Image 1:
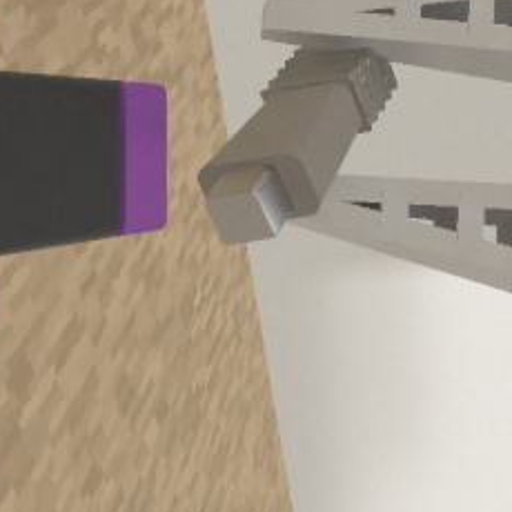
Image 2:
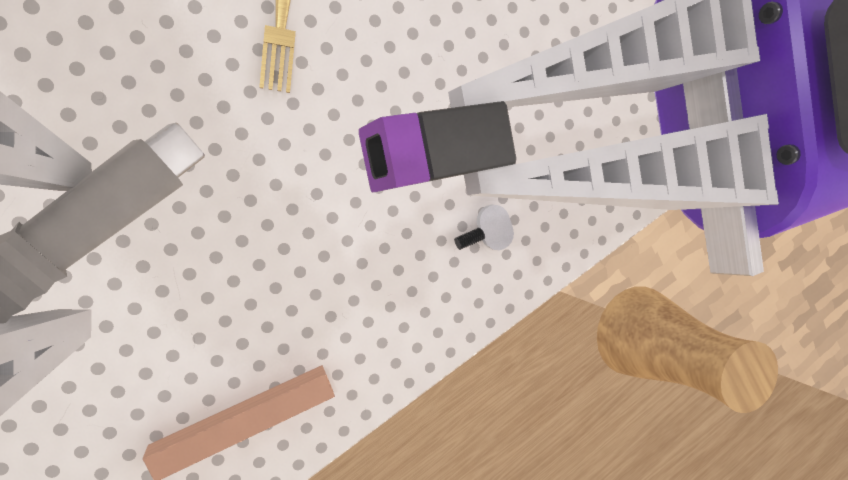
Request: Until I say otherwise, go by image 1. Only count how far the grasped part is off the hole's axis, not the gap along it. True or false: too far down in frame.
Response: True
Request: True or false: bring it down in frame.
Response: False
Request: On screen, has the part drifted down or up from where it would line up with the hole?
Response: Down
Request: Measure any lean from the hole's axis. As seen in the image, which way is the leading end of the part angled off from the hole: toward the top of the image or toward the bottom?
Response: bottom
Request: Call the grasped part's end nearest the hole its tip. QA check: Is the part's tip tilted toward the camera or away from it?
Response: The tip is tilted 5° away from the camera.
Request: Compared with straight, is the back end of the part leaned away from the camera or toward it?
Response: Toward the camera
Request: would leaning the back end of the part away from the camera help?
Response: yes
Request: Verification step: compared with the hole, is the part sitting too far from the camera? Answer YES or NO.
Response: YES
